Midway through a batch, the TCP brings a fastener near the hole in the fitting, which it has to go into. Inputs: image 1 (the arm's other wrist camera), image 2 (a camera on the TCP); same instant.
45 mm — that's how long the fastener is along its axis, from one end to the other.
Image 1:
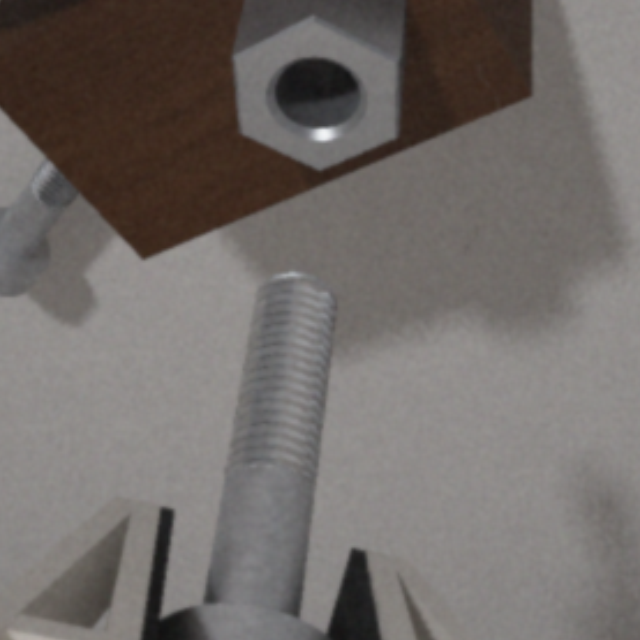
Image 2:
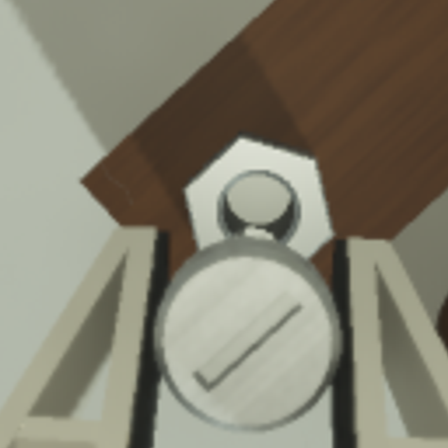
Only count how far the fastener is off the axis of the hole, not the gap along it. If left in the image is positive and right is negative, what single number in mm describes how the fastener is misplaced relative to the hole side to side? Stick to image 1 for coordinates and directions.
-1 mm
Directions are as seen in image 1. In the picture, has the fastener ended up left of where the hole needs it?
No
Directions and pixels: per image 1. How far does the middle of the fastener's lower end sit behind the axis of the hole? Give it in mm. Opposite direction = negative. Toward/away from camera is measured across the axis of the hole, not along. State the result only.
-2
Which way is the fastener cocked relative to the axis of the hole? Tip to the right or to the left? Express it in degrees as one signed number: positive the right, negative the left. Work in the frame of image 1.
0
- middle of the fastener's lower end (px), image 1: (296, 299)
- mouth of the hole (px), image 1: (316, 99)
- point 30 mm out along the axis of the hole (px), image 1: (286, 295)
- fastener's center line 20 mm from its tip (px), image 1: (272, 467)
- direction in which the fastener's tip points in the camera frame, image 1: [0.13, -0.79, 0.60]
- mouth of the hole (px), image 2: (258, 211)
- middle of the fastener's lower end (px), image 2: (250, 262)
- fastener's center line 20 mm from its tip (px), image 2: (249, 291)
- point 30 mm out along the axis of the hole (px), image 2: (258, 240)
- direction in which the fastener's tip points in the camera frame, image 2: [0.05, 0.03, 1.00]
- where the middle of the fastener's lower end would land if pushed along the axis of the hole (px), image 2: (252, 228)
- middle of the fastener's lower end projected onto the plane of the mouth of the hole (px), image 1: (328, 85)
